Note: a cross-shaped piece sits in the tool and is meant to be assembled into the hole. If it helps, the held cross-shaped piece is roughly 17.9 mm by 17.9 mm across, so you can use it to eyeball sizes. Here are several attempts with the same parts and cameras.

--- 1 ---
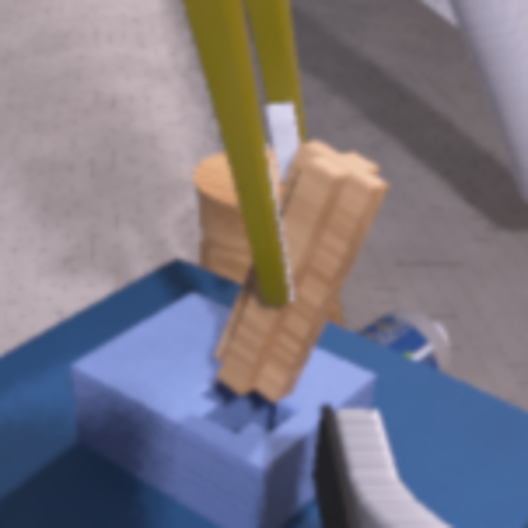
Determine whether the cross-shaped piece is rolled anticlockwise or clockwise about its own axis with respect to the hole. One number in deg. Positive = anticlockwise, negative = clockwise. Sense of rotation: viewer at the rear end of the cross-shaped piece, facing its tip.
-1
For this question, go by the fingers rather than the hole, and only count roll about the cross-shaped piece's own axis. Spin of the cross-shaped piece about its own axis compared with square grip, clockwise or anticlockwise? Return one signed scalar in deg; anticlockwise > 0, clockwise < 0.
-24
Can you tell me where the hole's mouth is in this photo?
(247, 400)

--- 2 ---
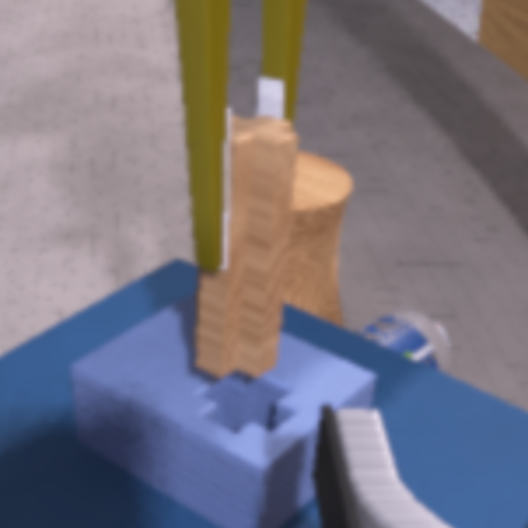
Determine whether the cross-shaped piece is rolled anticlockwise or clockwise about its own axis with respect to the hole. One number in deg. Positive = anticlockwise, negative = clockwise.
-1
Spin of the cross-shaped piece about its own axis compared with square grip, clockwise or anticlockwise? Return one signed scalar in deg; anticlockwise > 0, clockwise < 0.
-8
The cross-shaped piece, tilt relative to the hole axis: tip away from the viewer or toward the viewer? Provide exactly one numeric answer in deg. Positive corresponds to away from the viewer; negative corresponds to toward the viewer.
-2
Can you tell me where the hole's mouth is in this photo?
(247, 400)

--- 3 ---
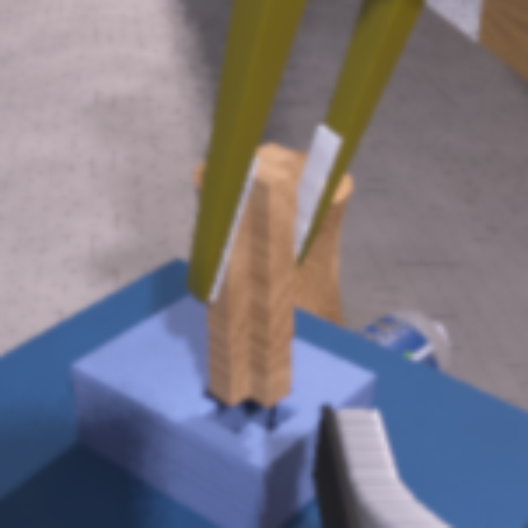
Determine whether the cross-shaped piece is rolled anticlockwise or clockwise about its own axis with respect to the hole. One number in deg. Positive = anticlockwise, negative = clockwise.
-10
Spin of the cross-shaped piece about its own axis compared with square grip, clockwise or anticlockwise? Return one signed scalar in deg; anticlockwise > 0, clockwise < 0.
0
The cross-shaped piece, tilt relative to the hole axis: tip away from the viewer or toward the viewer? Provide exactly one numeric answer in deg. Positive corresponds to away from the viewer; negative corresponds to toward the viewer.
3
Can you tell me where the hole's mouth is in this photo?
(247, 400)

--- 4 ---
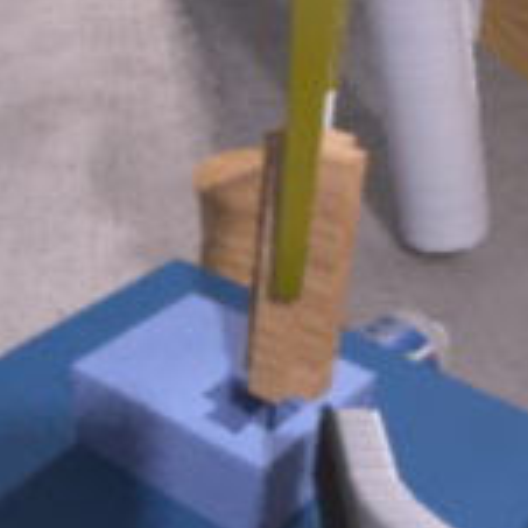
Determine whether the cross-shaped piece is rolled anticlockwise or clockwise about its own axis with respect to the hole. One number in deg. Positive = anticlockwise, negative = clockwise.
2
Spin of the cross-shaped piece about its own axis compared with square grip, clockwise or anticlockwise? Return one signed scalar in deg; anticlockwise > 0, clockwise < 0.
-26
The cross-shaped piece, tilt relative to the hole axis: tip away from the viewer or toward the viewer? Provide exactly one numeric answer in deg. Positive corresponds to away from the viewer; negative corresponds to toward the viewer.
-1
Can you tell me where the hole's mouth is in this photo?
(247, 400)

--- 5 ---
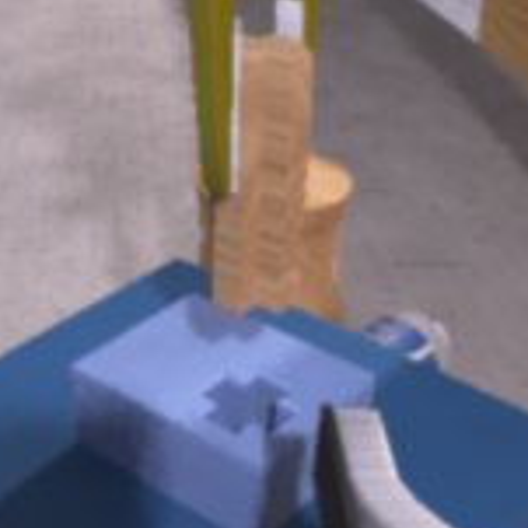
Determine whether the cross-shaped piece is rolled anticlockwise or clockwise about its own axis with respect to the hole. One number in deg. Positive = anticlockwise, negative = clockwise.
0
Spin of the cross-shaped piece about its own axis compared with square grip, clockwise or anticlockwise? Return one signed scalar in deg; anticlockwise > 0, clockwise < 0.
0
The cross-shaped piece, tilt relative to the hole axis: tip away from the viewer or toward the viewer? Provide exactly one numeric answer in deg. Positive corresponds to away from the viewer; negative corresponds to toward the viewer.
0
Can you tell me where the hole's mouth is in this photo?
(247, 400)

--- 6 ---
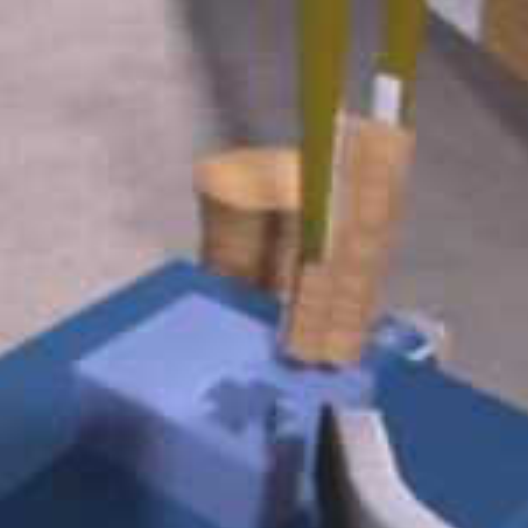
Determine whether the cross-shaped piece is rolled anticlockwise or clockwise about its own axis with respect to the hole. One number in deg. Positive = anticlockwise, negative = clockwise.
1
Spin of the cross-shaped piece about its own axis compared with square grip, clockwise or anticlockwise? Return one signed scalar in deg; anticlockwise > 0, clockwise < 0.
0
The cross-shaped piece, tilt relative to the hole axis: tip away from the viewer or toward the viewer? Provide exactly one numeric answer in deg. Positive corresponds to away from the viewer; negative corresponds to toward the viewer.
-12
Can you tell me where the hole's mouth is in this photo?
(247, 400)

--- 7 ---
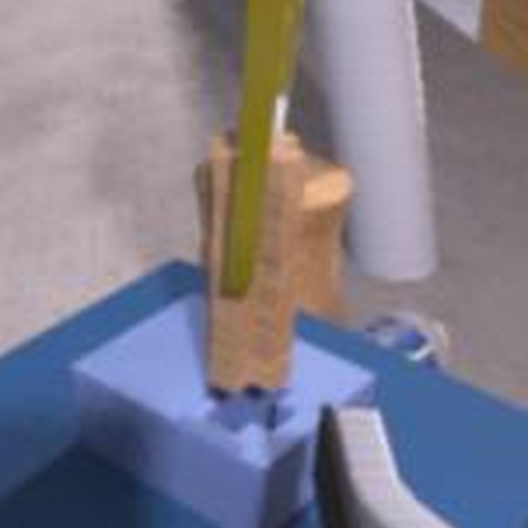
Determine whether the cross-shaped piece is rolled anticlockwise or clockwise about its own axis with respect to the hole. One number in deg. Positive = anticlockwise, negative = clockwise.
0
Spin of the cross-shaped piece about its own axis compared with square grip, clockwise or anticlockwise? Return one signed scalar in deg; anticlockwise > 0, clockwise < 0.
-29
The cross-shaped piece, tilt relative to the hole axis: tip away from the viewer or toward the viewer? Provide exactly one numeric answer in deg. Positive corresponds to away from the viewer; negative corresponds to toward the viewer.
0
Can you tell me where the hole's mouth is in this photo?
(247, 400)

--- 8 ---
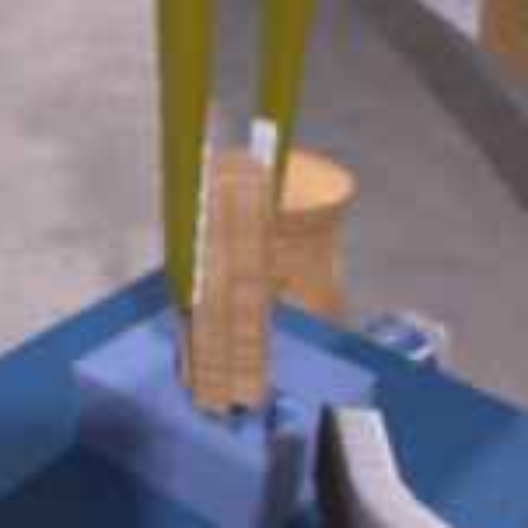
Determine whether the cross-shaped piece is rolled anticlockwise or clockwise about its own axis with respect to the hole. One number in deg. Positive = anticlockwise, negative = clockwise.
14
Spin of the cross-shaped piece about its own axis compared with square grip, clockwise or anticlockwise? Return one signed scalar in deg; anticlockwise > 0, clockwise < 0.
14
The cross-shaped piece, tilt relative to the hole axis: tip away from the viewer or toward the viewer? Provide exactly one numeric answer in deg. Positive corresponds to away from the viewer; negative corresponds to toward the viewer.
-1
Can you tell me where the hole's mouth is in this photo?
(247, 400)
